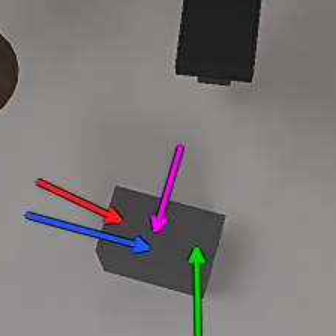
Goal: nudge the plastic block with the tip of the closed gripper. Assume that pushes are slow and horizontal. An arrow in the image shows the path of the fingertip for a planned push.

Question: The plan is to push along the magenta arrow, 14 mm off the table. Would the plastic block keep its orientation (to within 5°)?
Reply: No.
